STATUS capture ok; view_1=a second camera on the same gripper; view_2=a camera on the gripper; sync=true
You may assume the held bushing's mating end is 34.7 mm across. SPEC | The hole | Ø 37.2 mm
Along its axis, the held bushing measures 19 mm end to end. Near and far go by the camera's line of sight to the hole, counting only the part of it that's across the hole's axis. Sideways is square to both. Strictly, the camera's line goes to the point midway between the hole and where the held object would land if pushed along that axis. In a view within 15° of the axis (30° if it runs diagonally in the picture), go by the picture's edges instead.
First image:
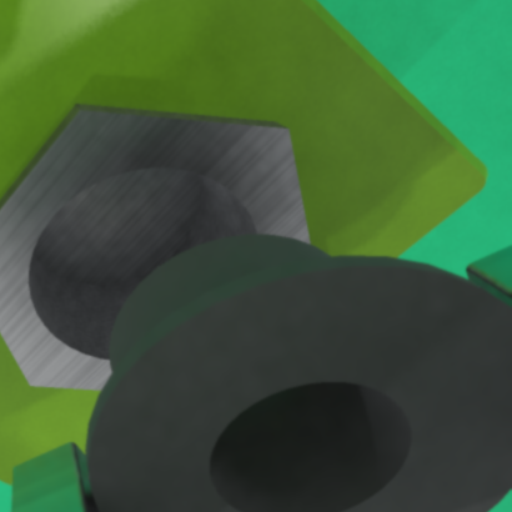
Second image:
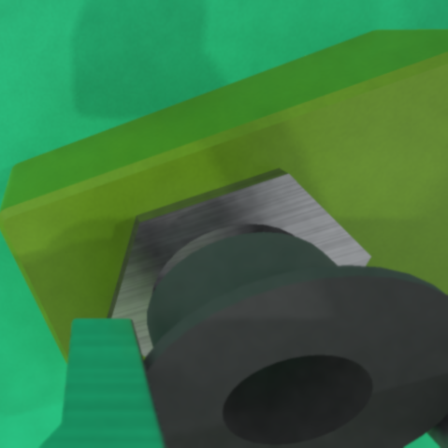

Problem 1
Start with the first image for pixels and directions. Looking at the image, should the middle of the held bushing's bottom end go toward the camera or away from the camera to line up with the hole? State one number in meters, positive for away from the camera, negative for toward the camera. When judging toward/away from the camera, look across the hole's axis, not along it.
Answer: -0.007

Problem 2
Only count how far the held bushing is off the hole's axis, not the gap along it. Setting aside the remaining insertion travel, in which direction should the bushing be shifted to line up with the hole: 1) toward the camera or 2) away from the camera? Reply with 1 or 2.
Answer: 1

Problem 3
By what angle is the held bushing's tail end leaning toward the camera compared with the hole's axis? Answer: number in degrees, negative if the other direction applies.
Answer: 4

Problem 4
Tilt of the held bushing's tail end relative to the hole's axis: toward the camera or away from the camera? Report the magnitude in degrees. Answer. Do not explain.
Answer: toward, 4°

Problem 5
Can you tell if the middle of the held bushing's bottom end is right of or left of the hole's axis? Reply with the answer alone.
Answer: right

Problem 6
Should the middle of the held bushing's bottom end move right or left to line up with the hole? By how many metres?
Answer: left, 0.006 m
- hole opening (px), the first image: [142, 274]
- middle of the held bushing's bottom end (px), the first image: [232, 344]
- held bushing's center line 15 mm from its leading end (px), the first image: [287, 426]
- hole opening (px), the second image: [232, 296]
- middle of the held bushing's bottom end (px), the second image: [239, 310]
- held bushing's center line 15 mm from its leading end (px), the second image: [280, 378]
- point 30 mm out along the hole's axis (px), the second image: [311, 412]
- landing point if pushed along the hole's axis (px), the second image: [211, 269]
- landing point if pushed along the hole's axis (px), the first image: [195, 287]

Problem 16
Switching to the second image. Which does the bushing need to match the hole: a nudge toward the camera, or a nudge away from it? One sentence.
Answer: It needs a nudge away from the camera.
